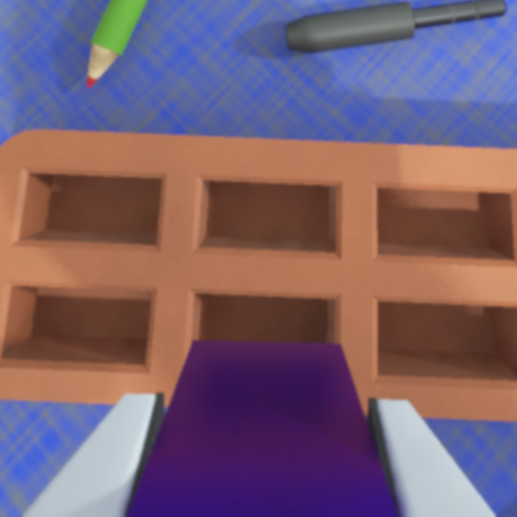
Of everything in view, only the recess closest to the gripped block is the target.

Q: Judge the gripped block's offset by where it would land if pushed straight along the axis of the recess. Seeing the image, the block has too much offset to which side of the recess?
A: The right
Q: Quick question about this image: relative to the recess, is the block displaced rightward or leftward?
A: It's displaced rightward.
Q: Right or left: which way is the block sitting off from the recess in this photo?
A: right
